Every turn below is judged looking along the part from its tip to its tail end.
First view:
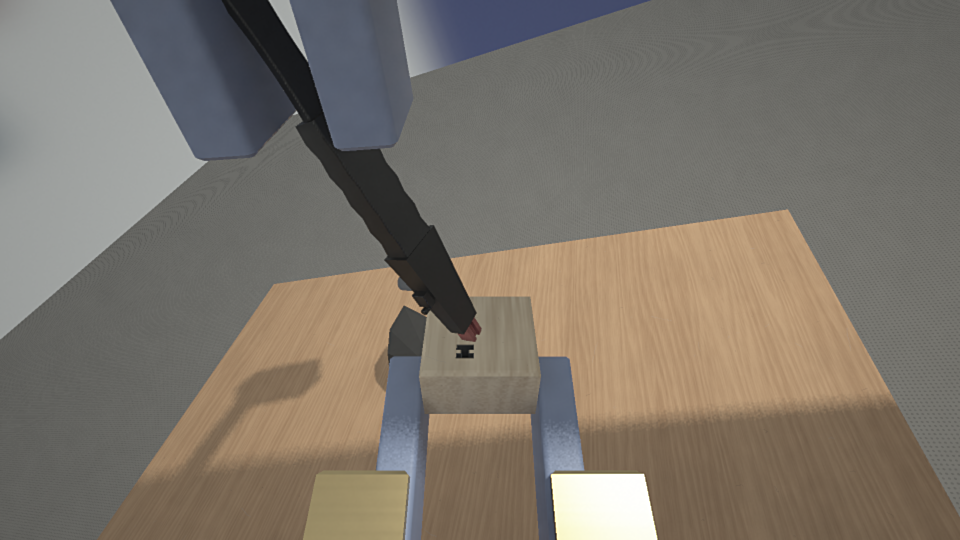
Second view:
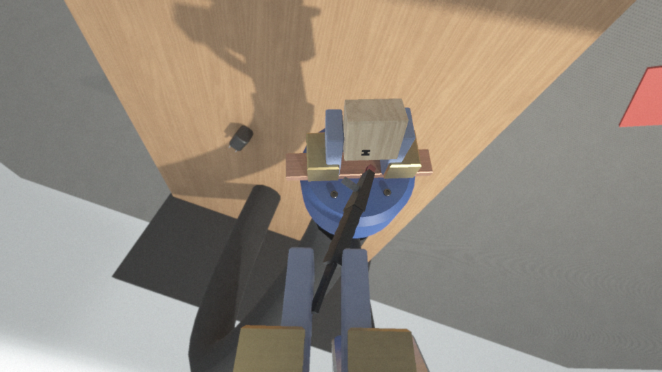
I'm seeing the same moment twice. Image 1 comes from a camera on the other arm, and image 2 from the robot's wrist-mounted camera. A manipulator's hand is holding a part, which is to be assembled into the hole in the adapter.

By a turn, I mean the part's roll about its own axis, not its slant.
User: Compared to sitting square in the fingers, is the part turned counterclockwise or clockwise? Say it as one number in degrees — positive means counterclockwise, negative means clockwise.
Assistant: 29.4
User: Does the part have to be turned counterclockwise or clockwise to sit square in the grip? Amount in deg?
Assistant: Clockwise, 29.4°
